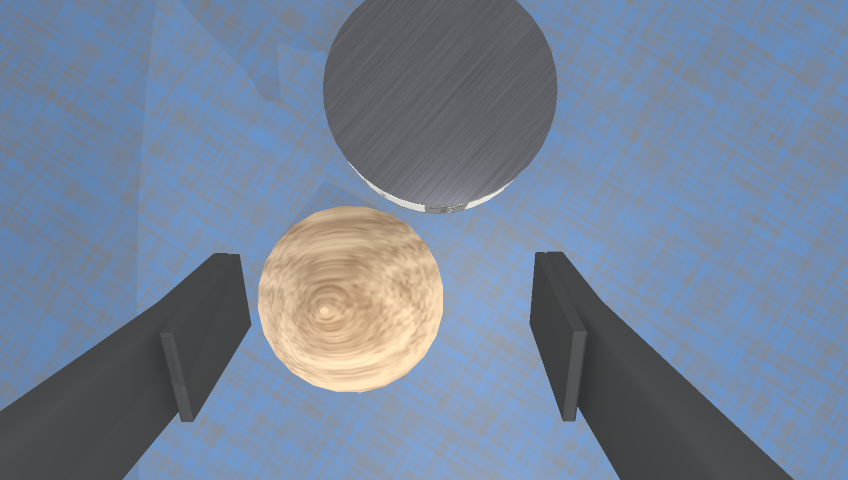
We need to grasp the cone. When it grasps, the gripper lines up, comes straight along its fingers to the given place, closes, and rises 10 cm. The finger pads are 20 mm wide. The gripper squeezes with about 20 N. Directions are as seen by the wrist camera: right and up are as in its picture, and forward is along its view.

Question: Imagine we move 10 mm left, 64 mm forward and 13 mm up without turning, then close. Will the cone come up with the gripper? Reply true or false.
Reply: false

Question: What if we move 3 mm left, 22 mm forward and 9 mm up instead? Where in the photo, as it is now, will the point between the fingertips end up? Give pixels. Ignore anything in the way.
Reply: (382, 249)

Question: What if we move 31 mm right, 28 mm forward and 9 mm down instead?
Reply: (498, 309)

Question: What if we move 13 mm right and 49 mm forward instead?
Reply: (436, 275)

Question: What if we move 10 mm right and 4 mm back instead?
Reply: (429, 290)

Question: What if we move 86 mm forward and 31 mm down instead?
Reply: (403, 343)

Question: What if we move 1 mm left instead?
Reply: (382, 289)

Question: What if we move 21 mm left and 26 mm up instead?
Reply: (303, 181)

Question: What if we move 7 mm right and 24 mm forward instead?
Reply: (417, 281)
